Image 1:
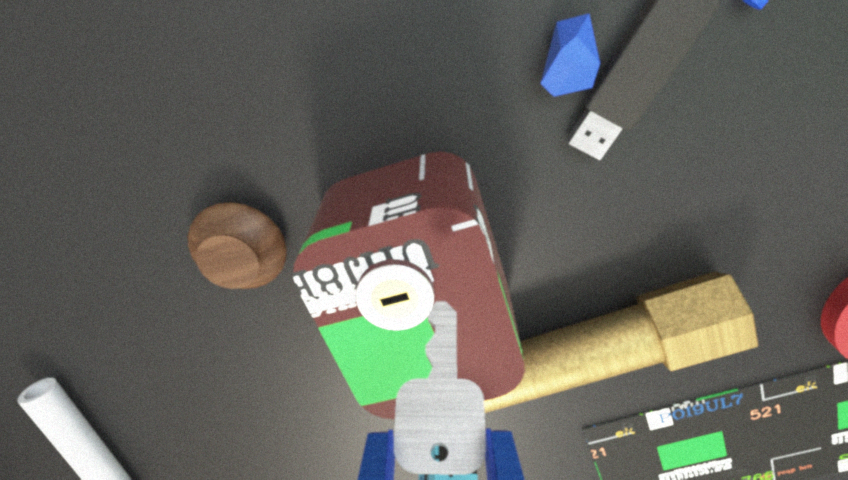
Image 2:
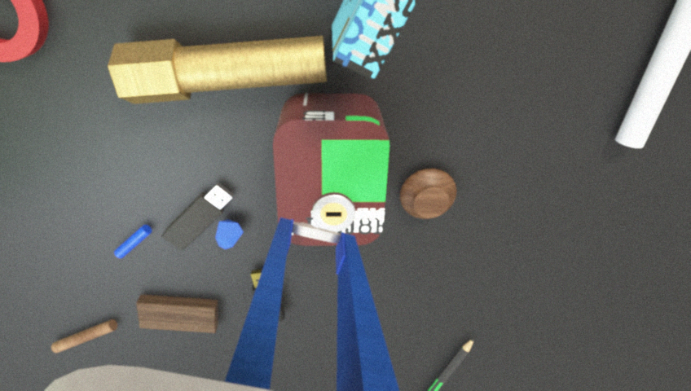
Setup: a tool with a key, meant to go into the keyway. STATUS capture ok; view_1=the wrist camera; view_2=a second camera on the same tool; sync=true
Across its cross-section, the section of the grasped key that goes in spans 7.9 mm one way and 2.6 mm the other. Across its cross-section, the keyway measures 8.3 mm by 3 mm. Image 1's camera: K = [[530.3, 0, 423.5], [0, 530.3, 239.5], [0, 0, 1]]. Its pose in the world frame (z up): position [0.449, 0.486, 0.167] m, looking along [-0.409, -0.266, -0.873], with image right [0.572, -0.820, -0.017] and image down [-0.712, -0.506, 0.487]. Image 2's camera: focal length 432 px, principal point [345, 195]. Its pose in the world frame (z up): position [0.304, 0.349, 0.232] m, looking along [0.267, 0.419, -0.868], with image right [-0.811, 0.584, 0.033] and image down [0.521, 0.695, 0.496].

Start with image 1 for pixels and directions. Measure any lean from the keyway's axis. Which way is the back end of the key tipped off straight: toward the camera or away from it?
The back end is tipped away from the camera.
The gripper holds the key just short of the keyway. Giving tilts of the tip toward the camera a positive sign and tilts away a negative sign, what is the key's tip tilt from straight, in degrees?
+30°
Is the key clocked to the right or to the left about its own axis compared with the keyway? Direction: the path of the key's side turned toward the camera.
Right
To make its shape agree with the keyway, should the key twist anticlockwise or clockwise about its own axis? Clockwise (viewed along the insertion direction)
Anticlockwise
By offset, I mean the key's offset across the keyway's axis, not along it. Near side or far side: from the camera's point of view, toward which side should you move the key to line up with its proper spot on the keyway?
Far side
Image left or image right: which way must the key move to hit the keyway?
Image left
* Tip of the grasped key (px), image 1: [441, 303]
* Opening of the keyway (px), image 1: [394, 299]
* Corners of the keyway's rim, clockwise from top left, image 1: [378, 298], [407, 291], [410, 299], [382, 307]
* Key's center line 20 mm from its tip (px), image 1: [440, 380]
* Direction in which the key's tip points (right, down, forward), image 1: [0.03, -0.86, 0.51]
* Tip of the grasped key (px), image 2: [305, 225]
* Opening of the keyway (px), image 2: [333, 214]
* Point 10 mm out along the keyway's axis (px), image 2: [333, 225]
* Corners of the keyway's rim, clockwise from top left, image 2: [325, 211], [341, 211], [341, 216], [325, 216]
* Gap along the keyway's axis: 8.9 mm
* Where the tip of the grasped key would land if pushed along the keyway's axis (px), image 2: [306, 216]
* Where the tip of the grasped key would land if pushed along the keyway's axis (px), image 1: [440, 283]
